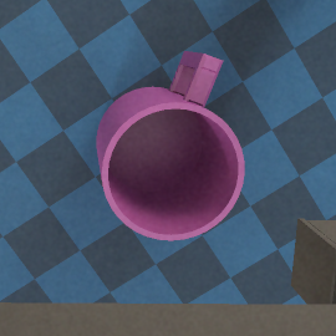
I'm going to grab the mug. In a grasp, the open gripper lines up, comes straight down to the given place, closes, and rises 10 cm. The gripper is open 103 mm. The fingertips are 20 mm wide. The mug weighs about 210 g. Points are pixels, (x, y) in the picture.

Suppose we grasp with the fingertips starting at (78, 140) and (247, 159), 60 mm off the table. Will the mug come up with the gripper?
Yes
